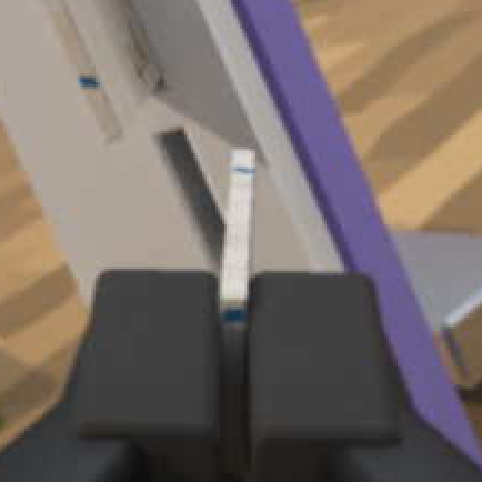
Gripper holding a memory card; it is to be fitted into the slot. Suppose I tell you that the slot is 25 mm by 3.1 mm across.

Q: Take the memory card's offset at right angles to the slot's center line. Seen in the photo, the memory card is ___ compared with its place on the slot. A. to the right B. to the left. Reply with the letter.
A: A
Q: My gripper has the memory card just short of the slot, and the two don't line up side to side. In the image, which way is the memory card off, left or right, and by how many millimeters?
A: Right, 4.0 mm
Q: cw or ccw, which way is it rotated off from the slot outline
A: cw
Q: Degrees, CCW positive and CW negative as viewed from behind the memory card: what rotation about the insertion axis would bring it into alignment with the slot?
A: 23°
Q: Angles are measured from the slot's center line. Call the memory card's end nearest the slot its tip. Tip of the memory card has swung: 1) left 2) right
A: 1
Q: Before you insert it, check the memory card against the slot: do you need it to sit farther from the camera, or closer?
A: Farther
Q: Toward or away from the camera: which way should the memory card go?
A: Away from the camera
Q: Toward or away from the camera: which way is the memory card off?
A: Toward the camera
